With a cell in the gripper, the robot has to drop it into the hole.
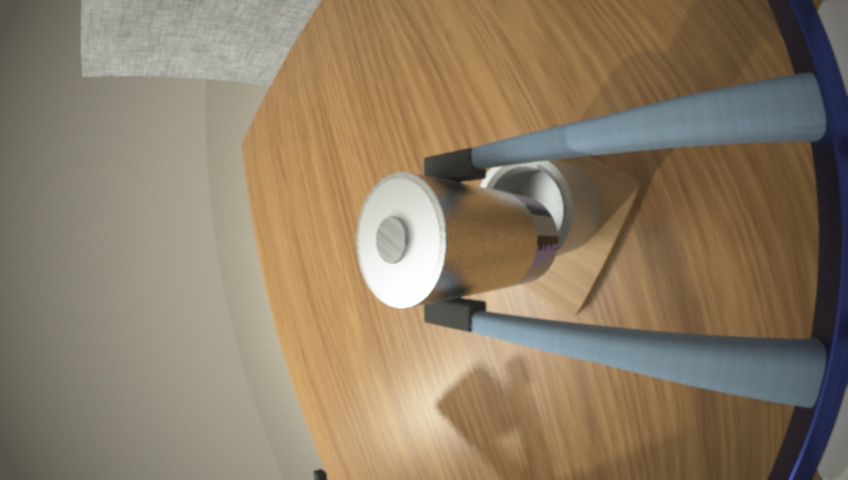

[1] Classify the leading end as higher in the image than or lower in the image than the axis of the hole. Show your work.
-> Leading end at [518, 240], hole at [521, 209]
Gap along the axis ≈ 9.1 mm
Pushed straight in, it lands at [529, 237]
Its miss has a component of 29.4 px toward the bottom of the picture
Scale that way ≈ 2.51 px/mm
Offset = 29.4 / 2.51 = 11.7 mm
=> Lower
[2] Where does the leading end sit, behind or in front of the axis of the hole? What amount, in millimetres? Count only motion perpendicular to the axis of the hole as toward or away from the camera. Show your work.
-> Leading end at [518, 240], hole at [521, 209]
Gap along the axis ≈ 9.1 mm
Pushed straight in, it lands at [529, 237]
Its miss has a component of 5.1 px toward the viewer
Scale that way ≈ 2.18 px/mm
Offset = 5.1 / 2.18 = 2.3 mm
=> In front, 2.3 mm
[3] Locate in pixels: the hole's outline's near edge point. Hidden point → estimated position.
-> [560, 203]
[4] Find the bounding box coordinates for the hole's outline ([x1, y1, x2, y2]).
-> [485, 165, 561, 252]
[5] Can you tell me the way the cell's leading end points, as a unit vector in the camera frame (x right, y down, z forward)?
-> [0.70, 0.00, 0.71]
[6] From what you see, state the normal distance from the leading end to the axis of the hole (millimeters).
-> 12.0 mm
